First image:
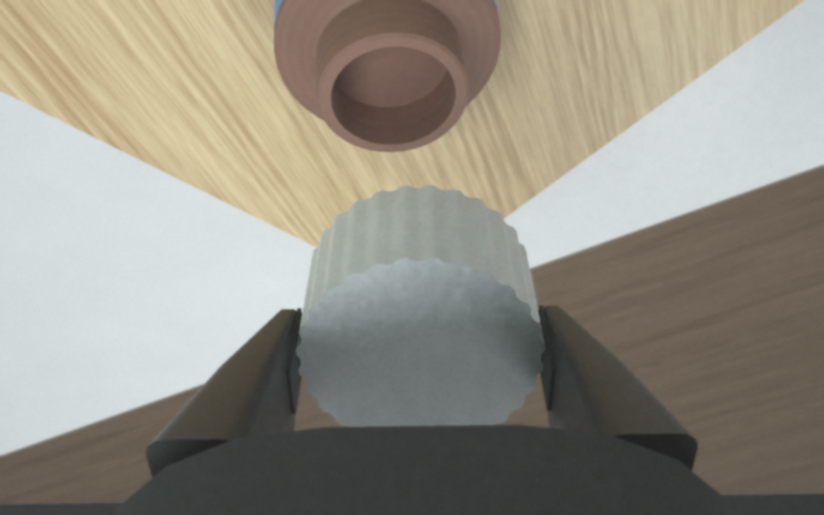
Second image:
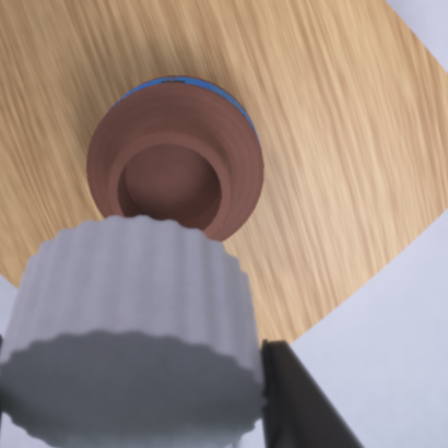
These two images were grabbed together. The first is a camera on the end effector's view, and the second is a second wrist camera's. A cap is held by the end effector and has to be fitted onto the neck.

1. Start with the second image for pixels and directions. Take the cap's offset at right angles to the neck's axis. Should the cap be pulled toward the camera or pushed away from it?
pulled
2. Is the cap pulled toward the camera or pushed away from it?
pushed
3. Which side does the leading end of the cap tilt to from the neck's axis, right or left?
Left
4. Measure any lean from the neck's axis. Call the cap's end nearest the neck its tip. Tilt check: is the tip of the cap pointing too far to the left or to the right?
left
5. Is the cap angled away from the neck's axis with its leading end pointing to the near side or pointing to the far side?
Near side
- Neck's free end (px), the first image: (393, 98)
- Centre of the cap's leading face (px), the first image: (419, 280)
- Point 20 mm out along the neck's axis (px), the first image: (400, 165)
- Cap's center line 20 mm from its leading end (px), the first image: (420, 358)
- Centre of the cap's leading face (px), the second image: (135, 303)
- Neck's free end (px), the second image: (168, 194)
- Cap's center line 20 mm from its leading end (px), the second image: (128, 409)
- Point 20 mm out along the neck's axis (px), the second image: (160, 227)
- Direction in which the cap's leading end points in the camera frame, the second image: [0.02, -0.48, 0.88]
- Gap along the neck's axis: 48.8 mm
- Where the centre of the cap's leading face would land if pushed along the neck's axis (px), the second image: (164, 196)
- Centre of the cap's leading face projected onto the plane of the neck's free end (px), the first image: (398, 95)
